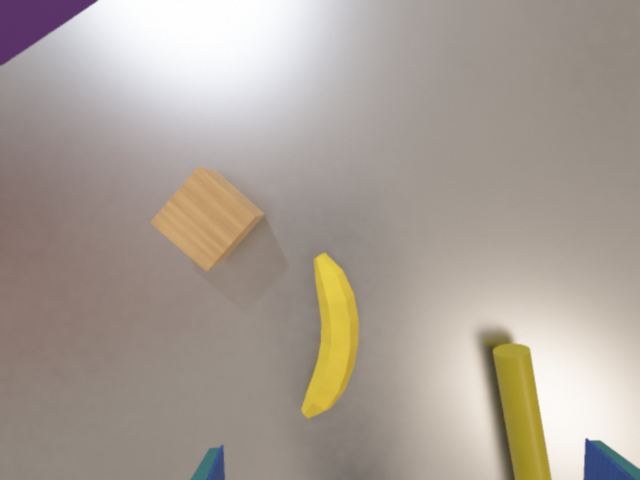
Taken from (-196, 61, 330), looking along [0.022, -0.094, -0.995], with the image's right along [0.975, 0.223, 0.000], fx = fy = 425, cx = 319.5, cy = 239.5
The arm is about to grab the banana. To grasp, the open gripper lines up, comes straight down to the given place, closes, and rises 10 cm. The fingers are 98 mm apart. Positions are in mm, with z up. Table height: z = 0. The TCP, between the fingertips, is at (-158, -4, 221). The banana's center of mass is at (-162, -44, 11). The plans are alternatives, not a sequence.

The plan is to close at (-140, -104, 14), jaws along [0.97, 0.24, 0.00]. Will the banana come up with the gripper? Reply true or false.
false

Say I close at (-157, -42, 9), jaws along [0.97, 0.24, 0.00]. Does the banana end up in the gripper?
Yes

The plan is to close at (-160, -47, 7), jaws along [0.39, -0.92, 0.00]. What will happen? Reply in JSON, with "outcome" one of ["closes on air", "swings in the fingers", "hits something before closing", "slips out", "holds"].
{"outcome": "hits something before closing"}

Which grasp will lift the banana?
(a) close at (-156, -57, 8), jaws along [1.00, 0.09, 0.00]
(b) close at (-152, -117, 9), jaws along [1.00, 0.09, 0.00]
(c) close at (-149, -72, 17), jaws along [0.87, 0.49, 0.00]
(a)

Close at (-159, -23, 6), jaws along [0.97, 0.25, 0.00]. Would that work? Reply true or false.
true

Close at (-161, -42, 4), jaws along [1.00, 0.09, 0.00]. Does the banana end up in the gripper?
Yes
